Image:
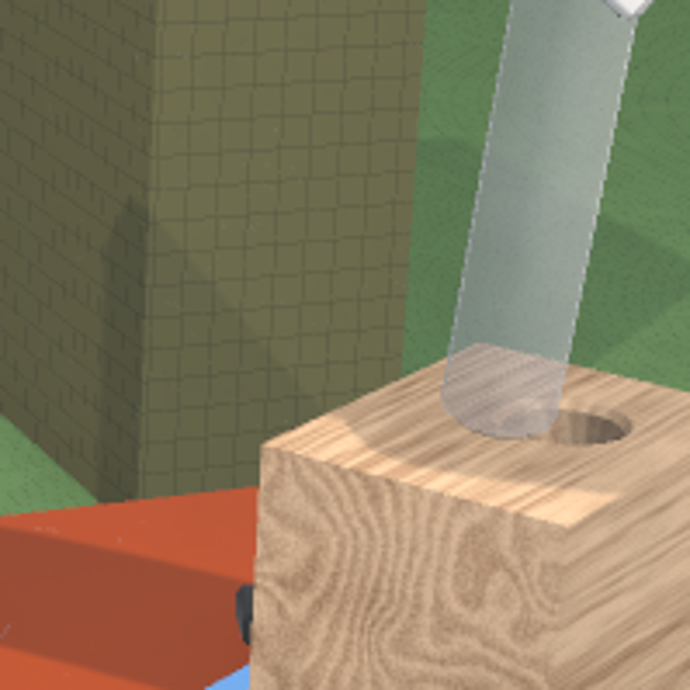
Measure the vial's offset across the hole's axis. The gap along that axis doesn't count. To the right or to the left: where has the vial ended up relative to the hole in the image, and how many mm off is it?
To the left, 11.1 mm

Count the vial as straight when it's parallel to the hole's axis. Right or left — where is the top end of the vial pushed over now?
It is pushed over to the right.

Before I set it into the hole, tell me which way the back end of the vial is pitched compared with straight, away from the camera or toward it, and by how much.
Toward the camera by 15°

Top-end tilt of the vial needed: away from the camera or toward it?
The top end needs tilting 15° away from the camera.

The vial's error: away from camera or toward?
Toward the camera.

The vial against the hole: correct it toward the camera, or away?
away

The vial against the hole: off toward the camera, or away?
toward the camera
